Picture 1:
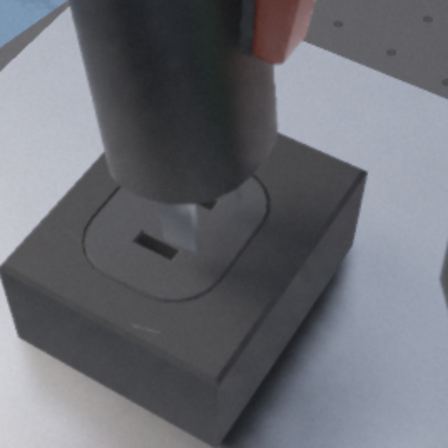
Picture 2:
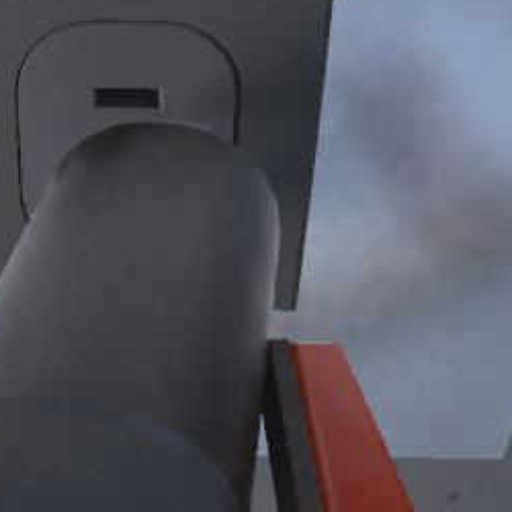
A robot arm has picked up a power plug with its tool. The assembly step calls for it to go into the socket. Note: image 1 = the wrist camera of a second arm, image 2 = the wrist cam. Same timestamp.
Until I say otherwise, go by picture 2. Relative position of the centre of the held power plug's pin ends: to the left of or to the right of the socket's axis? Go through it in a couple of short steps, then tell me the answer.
Tip at (180, 176), socket at (127, 147)
Gap along the axis ≈ 4.9 mm
Pushed straight in, it lands at (178, 156)
Its miss has a component of 50.8 px to the right
Scale that way ≈ 8.46 px/mm
Offset = 50.8 / 8.46 = 6.0 mm
So: right
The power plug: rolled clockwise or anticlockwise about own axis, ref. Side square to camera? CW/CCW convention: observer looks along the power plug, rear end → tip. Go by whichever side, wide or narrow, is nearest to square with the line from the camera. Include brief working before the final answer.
Across its tip, its midline runs from (152, 174) to (207, 179)
Square to the camera, that would run from (153, 168) to (206, 184)
So it's rolled about 12° anticlockwise
So: anticlockwise
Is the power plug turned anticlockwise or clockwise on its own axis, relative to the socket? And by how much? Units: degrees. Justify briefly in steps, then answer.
Across its tip, its midline runs from (152, 174) to (207, 179)
Matched to the socket, that would run from (152, 174) to (207, 179)
So it's rolled about 0°
So: 0°
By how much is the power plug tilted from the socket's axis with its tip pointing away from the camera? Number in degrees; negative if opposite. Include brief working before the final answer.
If it were straight, the power plug would be seen about 29° from end-on
It's seen about 26° from end-on
Its rear end leans 29 - 26 = 3° nearer to the camera, so its tip points further from the camera
So: 3
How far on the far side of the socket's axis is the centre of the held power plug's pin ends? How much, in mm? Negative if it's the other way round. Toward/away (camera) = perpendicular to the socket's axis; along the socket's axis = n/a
1.4
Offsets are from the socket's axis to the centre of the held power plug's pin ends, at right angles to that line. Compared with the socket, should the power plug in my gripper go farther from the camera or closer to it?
It should go closer to the camera.
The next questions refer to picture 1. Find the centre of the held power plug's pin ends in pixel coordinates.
(204, 221)
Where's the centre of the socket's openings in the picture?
(177, 220)
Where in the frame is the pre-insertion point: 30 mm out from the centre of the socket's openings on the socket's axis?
(172, 90)
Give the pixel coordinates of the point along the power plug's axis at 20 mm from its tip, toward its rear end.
(189, 124)
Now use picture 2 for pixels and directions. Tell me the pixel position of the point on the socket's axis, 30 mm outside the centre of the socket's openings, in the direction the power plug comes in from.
(126, 292)
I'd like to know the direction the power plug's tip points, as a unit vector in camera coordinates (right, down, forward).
[0.18, -0.62, 0.76]
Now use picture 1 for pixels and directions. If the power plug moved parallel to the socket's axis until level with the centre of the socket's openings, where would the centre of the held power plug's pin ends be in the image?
(204, 239)
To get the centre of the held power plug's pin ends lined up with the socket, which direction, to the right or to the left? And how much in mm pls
4.5 mm left
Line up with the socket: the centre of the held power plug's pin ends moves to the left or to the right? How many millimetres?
4.5 mm left
